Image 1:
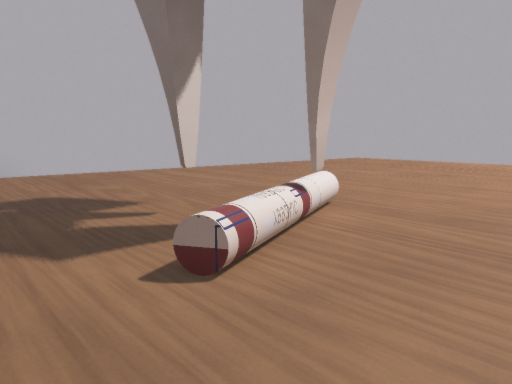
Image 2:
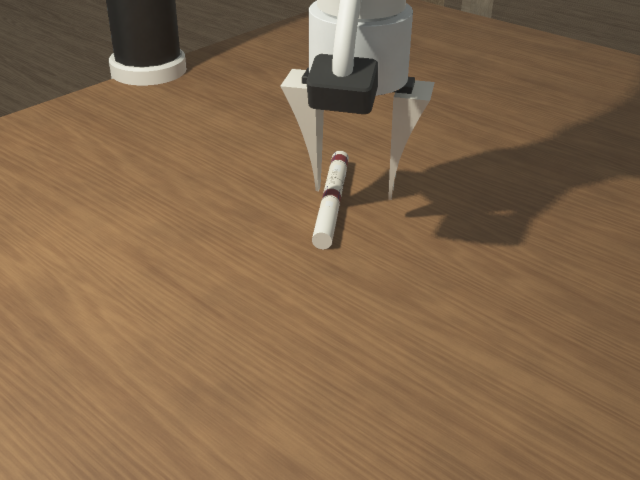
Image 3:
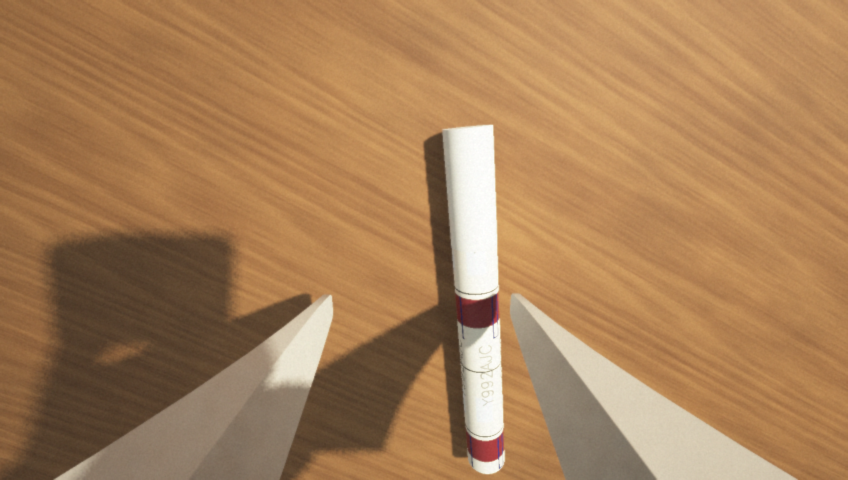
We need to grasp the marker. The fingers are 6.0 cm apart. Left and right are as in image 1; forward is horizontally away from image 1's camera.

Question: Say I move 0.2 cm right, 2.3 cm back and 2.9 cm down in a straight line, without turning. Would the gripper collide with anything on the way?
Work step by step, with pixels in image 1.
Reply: Path of the gripper's tip: (248, 168) to (253, 246)
Height above the table: 2.1 cm to -0.8 cm
After 2.8 cm, a finger hits the table at (326, 230).
Answer: Yes
